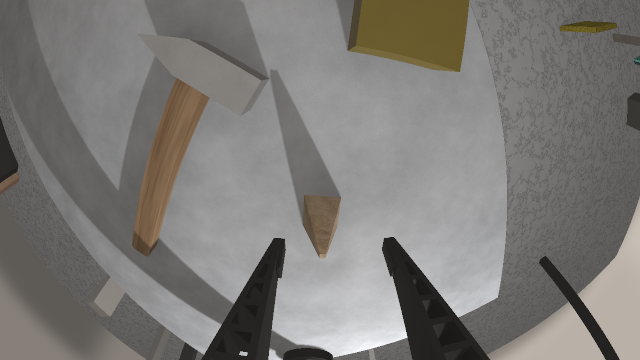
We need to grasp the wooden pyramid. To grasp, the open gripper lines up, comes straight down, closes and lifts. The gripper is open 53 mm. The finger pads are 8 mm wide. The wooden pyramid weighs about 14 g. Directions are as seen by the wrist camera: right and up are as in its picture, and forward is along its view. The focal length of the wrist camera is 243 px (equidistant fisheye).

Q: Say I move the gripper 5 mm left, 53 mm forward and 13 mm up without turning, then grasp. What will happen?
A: The fingers miss it, and close on air.
